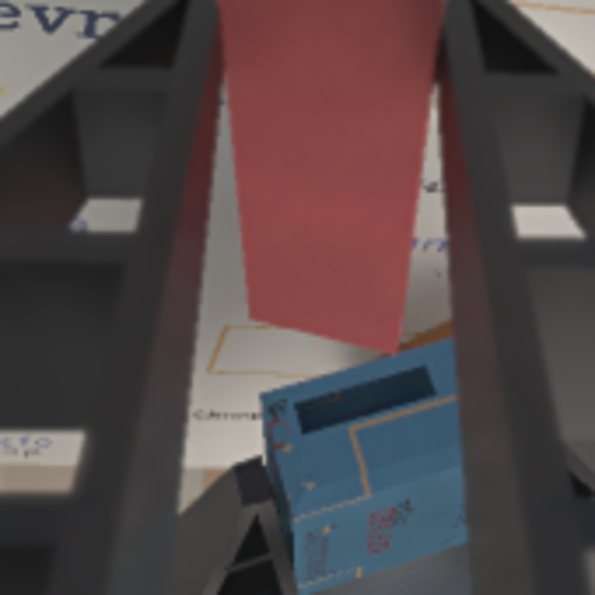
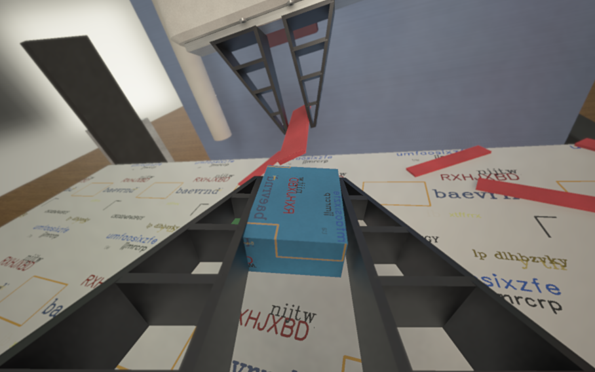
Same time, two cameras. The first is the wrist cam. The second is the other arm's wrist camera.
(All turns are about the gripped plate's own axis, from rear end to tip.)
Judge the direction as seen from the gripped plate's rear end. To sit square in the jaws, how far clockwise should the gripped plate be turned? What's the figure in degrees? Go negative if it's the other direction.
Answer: -13.6

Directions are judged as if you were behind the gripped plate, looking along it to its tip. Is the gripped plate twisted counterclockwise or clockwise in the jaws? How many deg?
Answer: clockwise, 13.6°
